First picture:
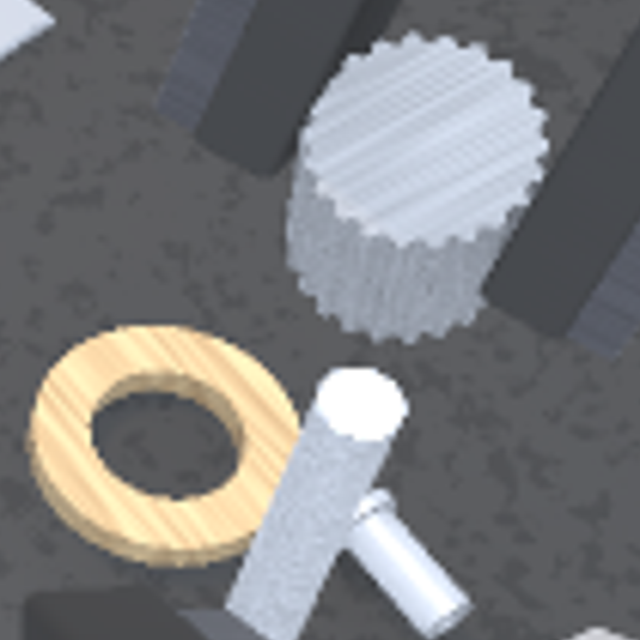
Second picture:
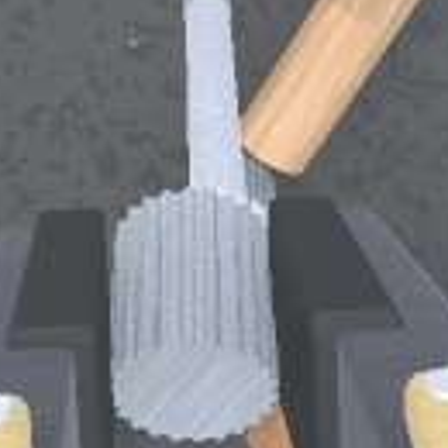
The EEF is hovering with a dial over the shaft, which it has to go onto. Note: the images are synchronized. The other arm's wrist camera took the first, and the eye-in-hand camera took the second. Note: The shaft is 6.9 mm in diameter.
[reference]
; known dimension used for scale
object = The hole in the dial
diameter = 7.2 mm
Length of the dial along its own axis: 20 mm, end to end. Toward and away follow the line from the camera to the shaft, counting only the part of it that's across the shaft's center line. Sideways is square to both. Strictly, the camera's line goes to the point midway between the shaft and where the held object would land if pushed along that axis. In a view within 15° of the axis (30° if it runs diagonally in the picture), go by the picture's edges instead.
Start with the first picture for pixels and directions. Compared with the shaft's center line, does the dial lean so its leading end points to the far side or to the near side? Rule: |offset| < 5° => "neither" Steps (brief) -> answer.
If it were straight, the dial would be seen about 39° from end-on
It's seen about 23° from end-on
Its rear end leans 39 - 23 = 16° to the near side, so its leading end points to the far side
Answer: Far side
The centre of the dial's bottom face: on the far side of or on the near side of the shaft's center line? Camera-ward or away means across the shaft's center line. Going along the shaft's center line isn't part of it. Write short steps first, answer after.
The first picture: leading end at (398, 242), shaft at (361, 402)
The second picture: leading end at (192, 241), shaft at (219, 215)
Let g be the gap along the axis, d the offset away from the first picture's camera, and s the offset to the right in the first picture
s ≈ -2.4 mm
In the first picture it looks 12.7 mm out along the axis: 0.59 g + 0.81 d + 0.01 s = 12.7
In the second picture it looks 2.6 mm out along the axis: 0.51 g - 0.86 d - 0.1 s = 2.6
Solving: g = 14.0 mm, d = 5.5 mm
Answer: Far side
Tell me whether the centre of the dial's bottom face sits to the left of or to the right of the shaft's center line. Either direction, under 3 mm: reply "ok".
ok
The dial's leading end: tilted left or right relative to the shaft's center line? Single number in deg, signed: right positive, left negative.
4
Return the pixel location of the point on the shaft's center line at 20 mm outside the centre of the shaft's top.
(426, 259)
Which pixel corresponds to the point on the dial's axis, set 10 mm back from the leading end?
(411, 192)
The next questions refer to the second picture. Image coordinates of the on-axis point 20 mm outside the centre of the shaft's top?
(224, 311)
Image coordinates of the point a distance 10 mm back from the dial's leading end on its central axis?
(192, 314)
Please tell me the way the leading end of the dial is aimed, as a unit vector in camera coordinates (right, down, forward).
[0.03, -0.68, 0.73]
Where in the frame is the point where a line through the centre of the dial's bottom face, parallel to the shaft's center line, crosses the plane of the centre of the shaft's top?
(191, 178)
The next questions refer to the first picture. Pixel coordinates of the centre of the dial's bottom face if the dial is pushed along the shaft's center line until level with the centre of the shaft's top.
(355, 342)
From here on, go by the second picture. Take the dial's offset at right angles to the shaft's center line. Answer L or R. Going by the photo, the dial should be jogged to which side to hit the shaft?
R
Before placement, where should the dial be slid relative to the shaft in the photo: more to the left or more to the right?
It should be slid more to the right.
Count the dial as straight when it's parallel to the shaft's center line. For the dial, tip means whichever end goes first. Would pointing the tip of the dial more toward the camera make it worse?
Yes
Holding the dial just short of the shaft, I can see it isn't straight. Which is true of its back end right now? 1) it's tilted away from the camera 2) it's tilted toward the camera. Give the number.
1
